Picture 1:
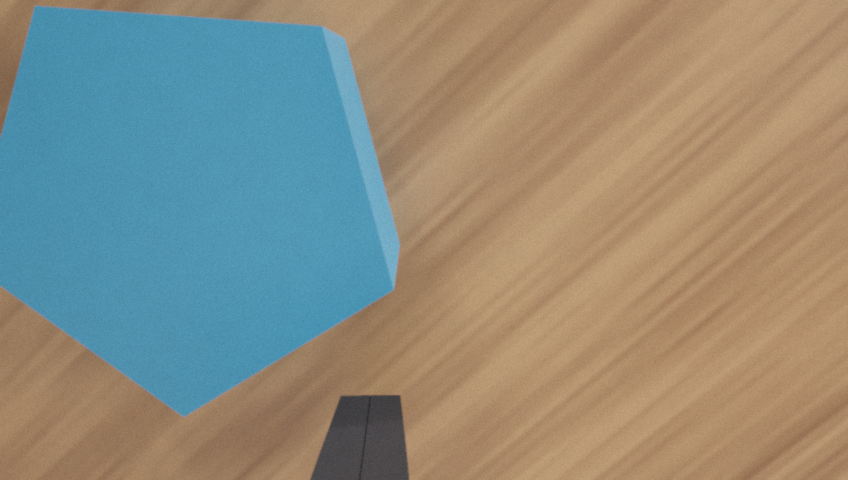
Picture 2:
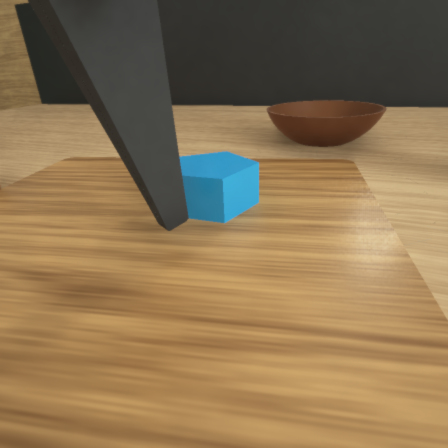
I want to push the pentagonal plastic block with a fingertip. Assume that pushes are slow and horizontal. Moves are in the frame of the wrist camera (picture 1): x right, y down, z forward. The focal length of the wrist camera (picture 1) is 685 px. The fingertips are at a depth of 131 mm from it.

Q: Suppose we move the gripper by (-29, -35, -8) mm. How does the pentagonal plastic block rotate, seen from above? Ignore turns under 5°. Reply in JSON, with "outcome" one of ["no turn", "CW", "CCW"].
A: {"outcome": "CW"}
